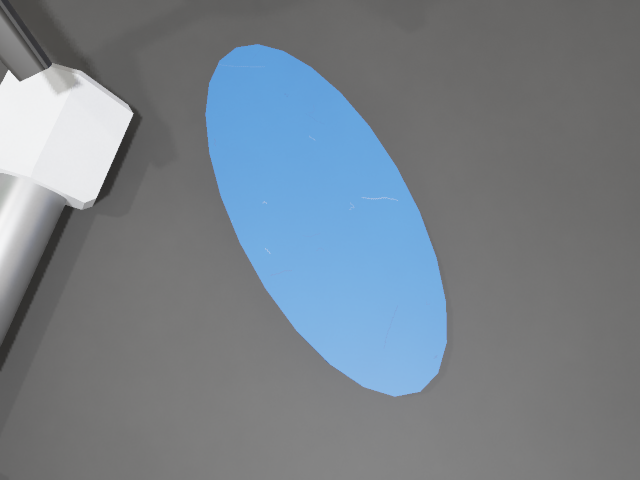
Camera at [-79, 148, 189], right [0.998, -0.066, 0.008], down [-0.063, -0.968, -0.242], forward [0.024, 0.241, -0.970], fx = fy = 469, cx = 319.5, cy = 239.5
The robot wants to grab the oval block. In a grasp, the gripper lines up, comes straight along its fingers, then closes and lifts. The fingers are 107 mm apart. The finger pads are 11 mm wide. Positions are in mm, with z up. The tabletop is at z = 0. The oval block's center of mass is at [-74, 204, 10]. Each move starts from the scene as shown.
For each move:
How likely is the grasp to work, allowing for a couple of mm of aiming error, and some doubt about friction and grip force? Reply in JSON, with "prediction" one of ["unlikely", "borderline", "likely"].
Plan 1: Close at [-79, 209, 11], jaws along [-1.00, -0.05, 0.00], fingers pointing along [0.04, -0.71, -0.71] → {"prediction": "likely"}
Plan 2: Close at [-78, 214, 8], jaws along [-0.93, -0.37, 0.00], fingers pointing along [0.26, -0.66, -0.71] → {"prediction": "likely"}
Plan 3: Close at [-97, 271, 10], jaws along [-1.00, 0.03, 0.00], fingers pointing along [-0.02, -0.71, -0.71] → {"prediction": "unlikely"}
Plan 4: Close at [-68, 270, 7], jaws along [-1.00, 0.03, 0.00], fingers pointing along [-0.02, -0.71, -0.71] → {"prediction": "unlikely"}
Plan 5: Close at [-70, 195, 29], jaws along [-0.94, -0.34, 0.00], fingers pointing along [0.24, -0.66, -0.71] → {"prediction": "unlikely"}
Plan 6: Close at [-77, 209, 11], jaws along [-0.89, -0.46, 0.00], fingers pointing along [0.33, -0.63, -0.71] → {"prediction": "likely"}
